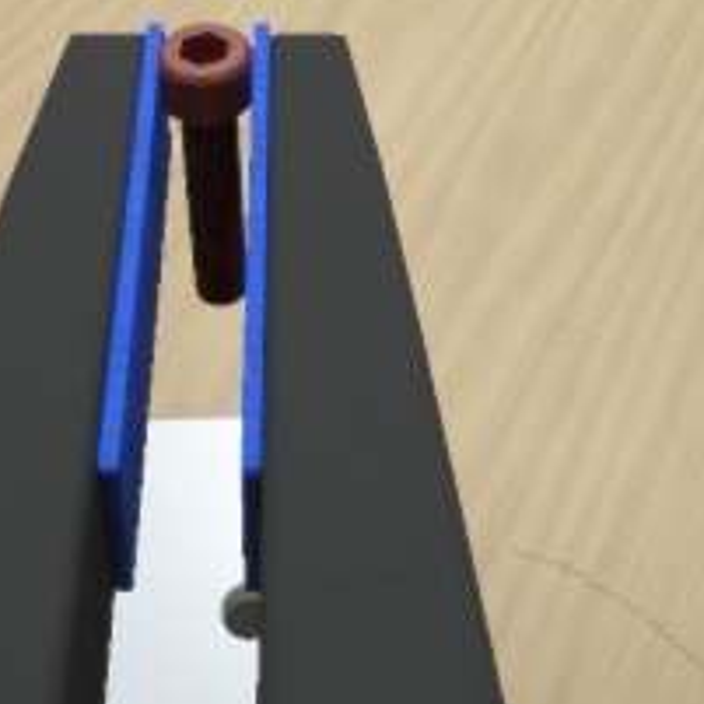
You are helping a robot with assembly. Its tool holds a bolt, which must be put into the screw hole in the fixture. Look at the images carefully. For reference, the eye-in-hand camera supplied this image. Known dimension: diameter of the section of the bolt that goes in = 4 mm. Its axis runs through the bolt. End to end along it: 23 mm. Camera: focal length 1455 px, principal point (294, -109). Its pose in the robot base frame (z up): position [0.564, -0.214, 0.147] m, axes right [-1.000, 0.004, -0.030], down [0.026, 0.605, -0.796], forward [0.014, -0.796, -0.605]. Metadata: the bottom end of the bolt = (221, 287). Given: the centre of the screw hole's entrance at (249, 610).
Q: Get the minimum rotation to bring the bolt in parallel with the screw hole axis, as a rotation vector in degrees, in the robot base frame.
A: [-4, 0, 0]
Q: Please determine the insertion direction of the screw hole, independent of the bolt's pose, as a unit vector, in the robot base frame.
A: [0.00, 0.00, -1.00]
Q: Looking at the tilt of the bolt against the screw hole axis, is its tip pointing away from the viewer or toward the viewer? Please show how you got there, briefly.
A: If it were straight, the bolt would be seen about 38° from end-on
It's seen about 41° from end-on
Its upper end leans 41 - 38 = 3° away from the viewer, so its tip points toward the viewer
Answer: Toward
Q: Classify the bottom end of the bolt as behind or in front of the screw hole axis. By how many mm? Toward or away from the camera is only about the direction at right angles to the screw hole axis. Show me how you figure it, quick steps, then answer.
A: Tip at (221, 287), screw hole at (249, 610)
Gap along the axis ≈ 43.5 mm
Pushed straight in, it lands at (250, 588)
Its miss has a component of 22.2 px away from the viewer
Scale that way ≈ 10.9 px/mm
Offset = 22.2 / 10.9 = 2.0 mm
Answer: 2.0 mm behind
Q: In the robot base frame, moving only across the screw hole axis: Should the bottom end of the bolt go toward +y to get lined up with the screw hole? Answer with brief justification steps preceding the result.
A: Move to the right ≈ -0.3 mm, along [-0.99, -0.11, 0.00]
Move away from the viewer ≈ -2.0 mm, along [0.11, -0.99, 0.00]
y: -0.3 × -0.11 + -2.0 × -0.99 = 2.0 mm
Answer: Yes
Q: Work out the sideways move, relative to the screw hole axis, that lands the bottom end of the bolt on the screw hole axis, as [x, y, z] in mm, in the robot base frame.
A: [0.0, 2.1, 0.0]
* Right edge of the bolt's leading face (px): (248, 284)
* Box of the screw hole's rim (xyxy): [221, 583, 276, 638]
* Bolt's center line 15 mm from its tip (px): (210, 135)
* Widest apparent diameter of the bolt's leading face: 55 px
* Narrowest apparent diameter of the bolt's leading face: 42 px
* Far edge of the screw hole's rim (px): (246, 583)
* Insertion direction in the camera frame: [0.03, 0.80, 0.60]
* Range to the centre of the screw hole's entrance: 14.6 cm
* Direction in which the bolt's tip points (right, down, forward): [0.02, 0.83, 0.55]
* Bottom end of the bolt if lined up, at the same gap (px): (220, 310)
